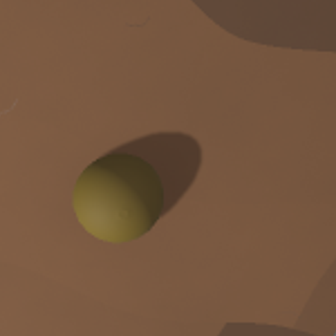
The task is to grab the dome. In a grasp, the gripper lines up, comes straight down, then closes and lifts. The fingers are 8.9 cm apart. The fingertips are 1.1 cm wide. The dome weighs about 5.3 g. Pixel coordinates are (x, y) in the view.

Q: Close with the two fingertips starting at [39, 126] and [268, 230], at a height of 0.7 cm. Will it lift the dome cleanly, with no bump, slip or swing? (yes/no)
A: no
